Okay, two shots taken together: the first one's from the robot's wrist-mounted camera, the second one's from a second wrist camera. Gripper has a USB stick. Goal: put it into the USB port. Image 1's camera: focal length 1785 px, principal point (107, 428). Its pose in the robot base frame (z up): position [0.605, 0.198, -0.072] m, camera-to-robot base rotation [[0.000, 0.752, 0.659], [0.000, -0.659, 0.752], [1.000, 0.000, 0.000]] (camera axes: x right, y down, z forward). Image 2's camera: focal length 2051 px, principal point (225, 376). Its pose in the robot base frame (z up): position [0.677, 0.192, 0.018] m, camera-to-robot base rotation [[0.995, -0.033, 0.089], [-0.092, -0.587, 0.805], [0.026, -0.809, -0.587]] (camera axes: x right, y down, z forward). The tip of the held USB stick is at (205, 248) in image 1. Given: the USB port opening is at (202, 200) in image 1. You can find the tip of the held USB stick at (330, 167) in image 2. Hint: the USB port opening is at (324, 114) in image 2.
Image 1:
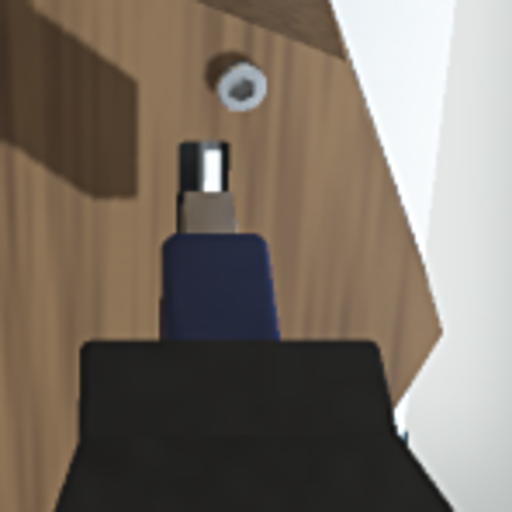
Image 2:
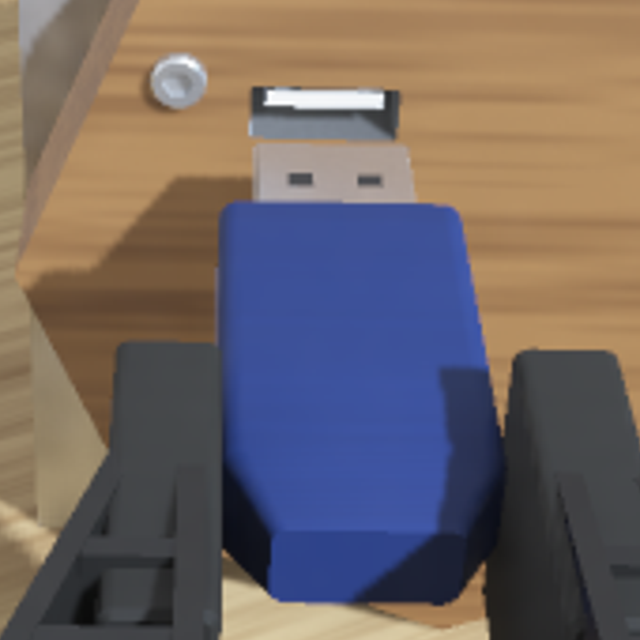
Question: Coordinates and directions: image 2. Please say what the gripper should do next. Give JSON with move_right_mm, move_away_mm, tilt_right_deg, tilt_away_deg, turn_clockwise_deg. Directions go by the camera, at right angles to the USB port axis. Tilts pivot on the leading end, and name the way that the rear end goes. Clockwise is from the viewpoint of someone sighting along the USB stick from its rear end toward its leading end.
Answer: {"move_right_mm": -0.1, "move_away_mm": -0.1, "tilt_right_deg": 0, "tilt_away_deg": 0, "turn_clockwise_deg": 0}
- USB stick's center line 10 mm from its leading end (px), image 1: (210, 308)
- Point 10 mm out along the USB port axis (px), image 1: (207, 255)
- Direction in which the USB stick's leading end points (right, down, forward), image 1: [0.00, -0.59, 0.81]
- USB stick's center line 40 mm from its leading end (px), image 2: (359, 490)
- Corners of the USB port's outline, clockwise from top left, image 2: (250, 86), (401, 89), (396, 141), (248, 138)
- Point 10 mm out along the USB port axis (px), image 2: (329, 175)
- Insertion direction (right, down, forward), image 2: [0.00, -0.59, 0.81]
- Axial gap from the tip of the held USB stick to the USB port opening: 0.86 cm
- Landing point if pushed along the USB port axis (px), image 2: (325, 114)
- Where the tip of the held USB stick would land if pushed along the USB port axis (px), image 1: (201, 201)
